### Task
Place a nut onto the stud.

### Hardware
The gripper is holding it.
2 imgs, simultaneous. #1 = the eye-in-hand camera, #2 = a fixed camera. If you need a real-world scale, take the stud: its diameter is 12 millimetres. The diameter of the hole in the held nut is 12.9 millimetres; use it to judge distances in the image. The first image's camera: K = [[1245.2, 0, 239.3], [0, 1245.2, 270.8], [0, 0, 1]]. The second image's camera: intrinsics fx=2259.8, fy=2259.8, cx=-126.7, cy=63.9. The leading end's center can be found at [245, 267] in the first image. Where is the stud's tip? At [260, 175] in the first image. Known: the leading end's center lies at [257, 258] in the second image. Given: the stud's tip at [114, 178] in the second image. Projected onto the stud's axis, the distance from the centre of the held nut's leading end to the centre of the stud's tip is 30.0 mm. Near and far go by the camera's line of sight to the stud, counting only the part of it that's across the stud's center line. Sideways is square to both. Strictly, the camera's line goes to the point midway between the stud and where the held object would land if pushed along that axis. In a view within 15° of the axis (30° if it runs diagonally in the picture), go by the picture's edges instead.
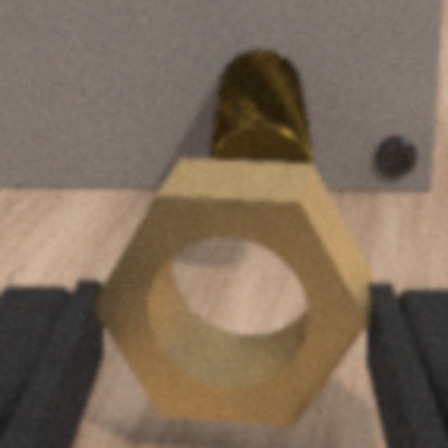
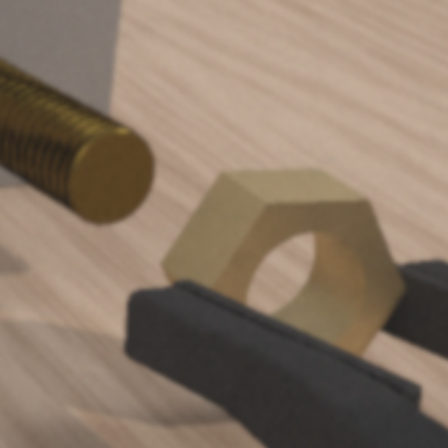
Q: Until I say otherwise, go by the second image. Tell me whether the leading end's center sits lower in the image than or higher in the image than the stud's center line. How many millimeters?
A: Higher, 0.3 mm
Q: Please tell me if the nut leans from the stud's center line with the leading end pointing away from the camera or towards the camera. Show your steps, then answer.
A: Leading end at [257, 258]
10 mm back along its center line: [305, 294]
If it were straight, that would be at [316, 293]
The difference has a component of 8.7 px towards the camera
At about 7.75 px/mm, that's 8.7 / 7.75 = 1.1 mm
Its tail end leans asin(1.1 / 10) = 6° that way, so its leading end points away from the camera
So: Away
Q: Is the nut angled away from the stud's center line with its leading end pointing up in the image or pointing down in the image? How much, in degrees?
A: Up, 4°
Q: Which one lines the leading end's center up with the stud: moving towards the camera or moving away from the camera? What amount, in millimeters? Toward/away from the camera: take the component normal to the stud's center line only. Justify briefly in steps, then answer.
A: The second image: leading end at [257, 258], stud at [114, 178]
The first image: leading end at [245, 267], stud at [260, 175]
Let g be the gap along the axis, d the offset away from the second image's camera, and s the offset downward in the second image
s ≈ -0.3 mm
In the second image it looks 16.6 mm out along the axis: 0.6 g + 0.8 d = 16.6
In the first image it looks -1.3 mm across the axis (right is positive): 0.87 d - 0.5 s = -1.3
Solving: g = 29.9 mm, d = -1.7 mm
So: Away, 1.7 mm
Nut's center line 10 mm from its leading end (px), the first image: [228, 313]
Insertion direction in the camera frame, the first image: [0.02, -0.37, 0.93]
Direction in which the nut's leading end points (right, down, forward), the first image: [0.15, -0.37, 0.92]
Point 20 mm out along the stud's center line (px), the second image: [212, 236]
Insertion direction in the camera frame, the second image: [-0.43, -0.26, 0.87]
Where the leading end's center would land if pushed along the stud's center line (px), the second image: [105, 169]
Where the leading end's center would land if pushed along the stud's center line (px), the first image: [248, 165]
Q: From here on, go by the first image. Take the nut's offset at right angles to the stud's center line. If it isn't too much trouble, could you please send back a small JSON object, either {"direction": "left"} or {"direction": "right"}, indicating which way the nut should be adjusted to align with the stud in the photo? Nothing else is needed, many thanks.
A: {"direction": "right"}
